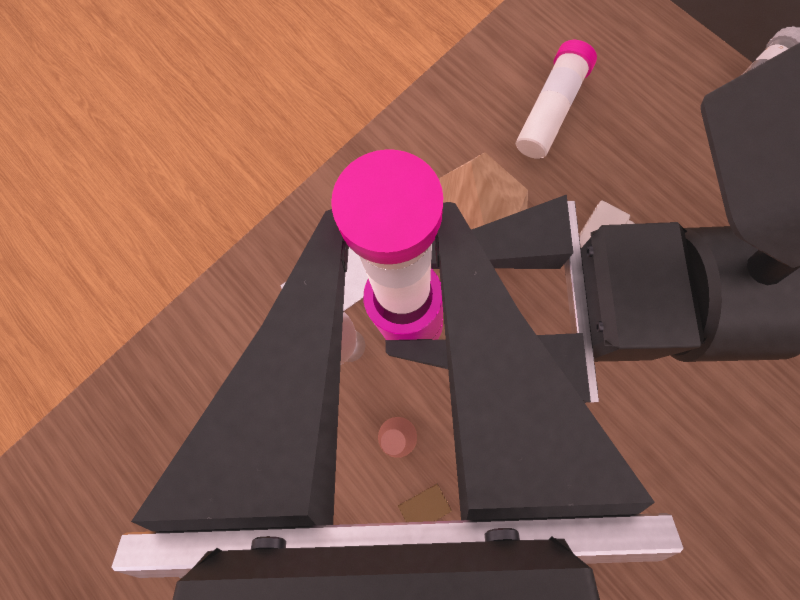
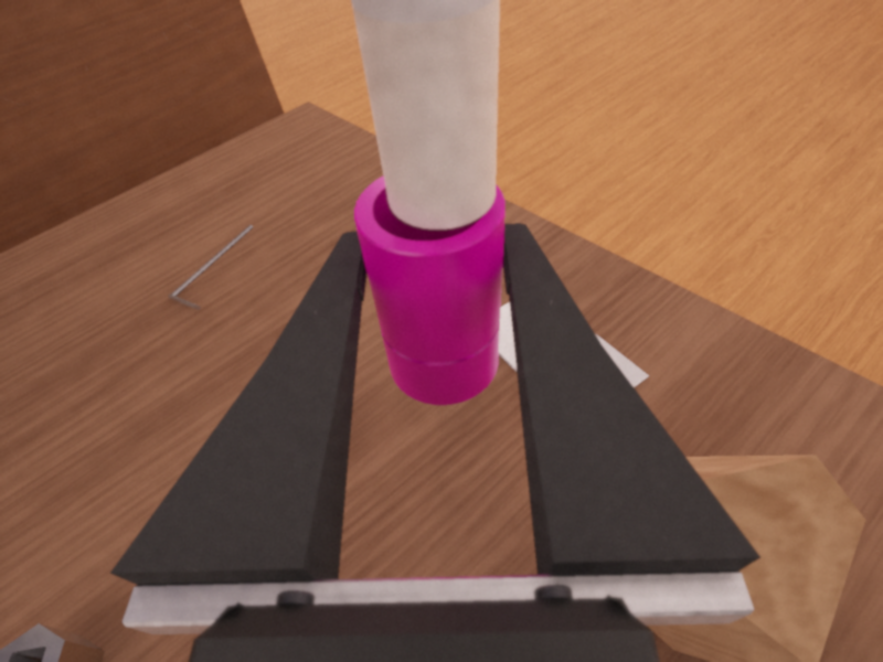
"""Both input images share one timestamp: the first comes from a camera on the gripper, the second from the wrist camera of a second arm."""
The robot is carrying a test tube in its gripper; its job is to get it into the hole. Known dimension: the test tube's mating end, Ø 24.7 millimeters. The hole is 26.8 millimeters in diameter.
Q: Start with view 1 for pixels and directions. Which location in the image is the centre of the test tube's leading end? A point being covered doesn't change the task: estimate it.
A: [402, 286]

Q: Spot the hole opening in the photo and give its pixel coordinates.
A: [402, 294]

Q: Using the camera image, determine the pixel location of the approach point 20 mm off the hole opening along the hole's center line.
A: [398, 281]

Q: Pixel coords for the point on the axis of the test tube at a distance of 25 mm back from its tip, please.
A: [399, 269]

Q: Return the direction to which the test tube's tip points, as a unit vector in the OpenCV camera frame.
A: [0.05, 0.24, 0.97]

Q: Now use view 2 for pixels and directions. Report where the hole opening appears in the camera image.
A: [429, 204]

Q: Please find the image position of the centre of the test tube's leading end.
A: [441, 196]

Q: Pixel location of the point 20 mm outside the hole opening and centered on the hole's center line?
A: [421, 122]

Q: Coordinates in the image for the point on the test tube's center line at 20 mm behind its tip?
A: [435, 114]

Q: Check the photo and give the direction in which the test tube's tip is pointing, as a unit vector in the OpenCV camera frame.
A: [0.06, 0.60, 0.79]

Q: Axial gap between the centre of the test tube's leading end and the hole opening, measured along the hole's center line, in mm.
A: 1.8 mm

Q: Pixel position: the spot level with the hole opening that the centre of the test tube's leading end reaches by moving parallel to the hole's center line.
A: [442, 203]

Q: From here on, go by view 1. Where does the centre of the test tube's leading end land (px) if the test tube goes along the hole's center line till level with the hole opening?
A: [402, 288]

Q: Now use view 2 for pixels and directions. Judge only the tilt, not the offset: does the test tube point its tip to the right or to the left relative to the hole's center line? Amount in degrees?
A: 1 deg right

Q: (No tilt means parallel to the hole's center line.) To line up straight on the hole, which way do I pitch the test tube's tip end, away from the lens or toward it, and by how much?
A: Toward the lens, 2°
